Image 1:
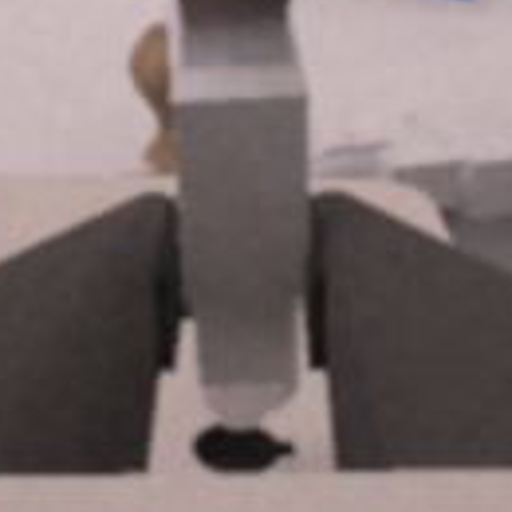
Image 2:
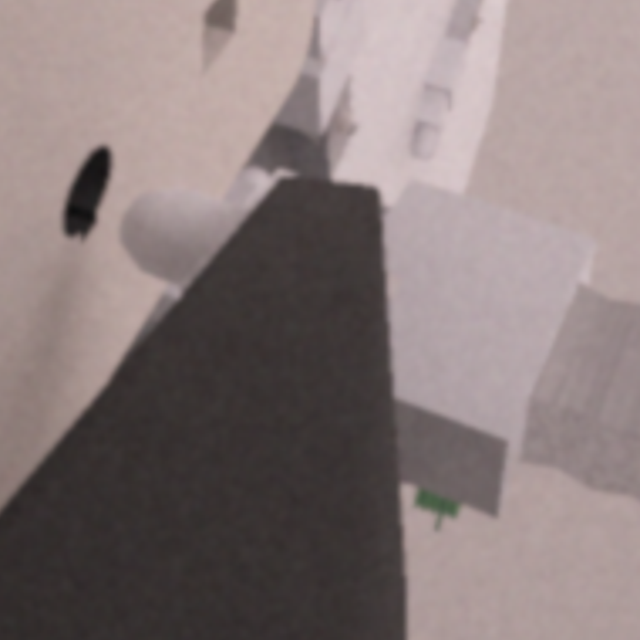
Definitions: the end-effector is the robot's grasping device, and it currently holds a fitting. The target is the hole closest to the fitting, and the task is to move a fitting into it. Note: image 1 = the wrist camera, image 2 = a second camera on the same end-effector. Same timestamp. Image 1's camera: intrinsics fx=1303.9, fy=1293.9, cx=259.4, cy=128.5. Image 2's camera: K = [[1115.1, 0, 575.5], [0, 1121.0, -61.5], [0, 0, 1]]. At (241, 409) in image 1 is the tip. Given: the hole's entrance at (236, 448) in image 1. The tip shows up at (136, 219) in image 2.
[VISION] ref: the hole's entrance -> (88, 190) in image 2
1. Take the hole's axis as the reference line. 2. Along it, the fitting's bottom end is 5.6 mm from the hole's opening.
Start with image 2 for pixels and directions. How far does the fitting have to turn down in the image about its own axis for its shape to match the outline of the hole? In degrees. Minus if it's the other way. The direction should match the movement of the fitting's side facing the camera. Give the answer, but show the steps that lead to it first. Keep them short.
Across its tip, its midline runs from (118, 238) to (154, 202)
Matched to the hole, that would run from (118, 238) to (154, 202)
So it's rolled about 0°
Answer: 0
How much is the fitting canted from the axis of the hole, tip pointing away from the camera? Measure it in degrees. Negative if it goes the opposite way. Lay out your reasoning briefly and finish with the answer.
If it were straight, the fitting would be seen about 71° from end-on
It's seen about 62° from end-on
Its rear end leans 71 - 62 = 9° toward the camera, so its tip points away from the camera
Answer: 9
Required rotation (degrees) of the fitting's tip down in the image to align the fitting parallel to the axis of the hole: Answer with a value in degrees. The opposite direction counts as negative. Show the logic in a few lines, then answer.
Tip at (136, 219)
30 mm back along its center line: (437, 328)
If it were straight, that would be at (451, 308)
The difference has a component of 21.7 px down in the image
At about 12.09 px/mm, that's 21.7 / 12.09 = 1.8 mm
Its rear end leans asin(1.8 / 30) = 3° that way, so its tip points up in the image
Answer: 3
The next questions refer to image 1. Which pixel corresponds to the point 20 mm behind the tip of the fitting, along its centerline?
(236, 238)
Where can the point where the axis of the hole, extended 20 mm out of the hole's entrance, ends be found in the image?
(248, 266)
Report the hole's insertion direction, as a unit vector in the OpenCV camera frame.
[-0.06, 0.92, 0.38]
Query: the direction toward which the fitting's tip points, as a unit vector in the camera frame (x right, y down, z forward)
[0.01, 0.85, 0.53]
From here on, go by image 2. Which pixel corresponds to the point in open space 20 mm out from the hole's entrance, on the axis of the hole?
(293, 248)
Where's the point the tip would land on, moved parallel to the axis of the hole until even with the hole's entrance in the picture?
(78, 203)
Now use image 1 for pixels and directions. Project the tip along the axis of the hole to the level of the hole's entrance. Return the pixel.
(237, 458)
